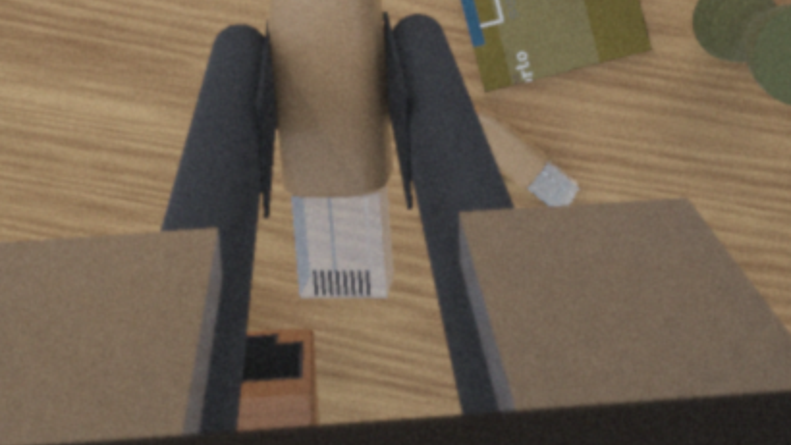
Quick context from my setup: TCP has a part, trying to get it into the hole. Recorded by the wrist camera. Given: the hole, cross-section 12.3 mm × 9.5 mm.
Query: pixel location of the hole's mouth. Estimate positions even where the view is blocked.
(250, 363)
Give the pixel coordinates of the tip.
(347, 288)
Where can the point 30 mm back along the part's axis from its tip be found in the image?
(330, 70)
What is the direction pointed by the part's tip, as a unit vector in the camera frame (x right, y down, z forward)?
[0.07, 0.99, 0.14]
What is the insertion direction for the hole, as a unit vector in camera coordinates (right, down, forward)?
[0.04, 0.97, 0.23]
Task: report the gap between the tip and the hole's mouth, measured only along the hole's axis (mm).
5.2 mm
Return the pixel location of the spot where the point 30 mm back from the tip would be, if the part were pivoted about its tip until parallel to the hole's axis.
(336, 75)
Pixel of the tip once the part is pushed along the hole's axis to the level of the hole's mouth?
(349, 323)
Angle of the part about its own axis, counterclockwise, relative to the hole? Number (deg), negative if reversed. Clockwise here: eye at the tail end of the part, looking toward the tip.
-12
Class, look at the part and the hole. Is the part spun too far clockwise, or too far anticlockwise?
clockwise
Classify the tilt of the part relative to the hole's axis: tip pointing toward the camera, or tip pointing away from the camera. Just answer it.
toward
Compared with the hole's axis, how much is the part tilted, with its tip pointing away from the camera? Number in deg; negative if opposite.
-5
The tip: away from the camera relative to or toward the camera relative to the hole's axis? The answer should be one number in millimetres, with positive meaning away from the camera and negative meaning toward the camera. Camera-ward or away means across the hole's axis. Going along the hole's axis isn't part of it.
7.1
